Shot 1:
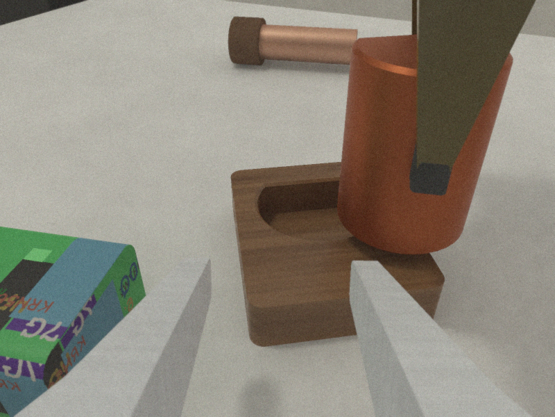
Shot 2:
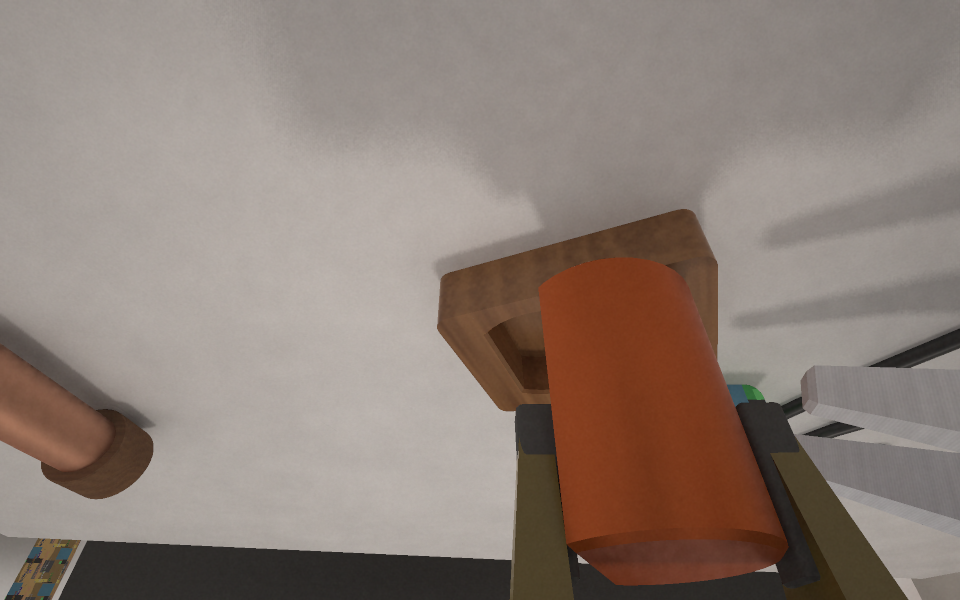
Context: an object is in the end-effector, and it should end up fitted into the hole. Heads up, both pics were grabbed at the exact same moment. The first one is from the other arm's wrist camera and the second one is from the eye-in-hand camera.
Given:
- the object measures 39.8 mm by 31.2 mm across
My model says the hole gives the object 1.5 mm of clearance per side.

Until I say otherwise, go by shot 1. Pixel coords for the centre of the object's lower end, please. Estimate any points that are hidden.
[398, 215]

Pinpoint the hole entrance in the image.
[317, 200]

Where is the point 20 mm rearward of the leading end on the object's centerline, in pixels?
[408, 162]

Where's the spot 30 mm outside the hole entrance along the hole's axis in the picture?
[321, 124]

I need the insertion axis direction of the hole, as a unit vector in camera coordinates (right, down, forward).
[0.00, 0.81, 0.58]

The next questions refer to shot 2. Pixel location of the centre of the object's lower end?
[603, 312]

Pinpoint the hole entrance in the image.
[548, 357]

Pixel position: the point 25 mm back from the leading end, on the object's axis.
[623, 405]

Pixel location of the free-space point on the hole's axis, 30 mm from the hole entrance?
[560, 457]

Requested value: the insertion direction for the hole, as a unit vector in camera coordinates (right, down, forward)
[0.00, -0.77, 0.64]

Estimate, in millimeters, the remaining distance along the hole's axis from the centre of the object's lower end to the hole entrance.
5 mm

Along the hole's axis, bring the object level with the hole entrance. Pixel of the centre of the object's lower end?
[599, 296]

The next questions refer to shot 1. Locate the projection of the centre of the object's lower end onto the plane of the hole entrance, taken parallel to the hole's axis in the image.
[396, 227]

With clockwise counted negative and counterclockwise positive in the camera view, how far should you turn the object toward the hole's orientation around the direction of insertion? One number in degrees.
-2.2°

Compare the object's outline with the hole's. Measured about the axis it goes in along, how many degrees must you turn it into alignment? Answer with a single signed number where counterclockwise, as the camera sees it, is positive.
-2.2 degrees

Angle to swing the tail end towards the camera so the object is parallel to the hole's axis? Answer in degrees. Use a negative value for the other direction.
0.0

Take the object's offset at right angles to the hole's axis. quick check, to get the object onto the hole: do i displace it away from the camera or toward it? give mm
away from the camera, 10 mm

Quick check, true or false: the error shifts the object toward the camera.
True

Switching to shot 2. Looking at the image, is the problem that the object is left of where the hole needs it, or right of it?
It's right of it.
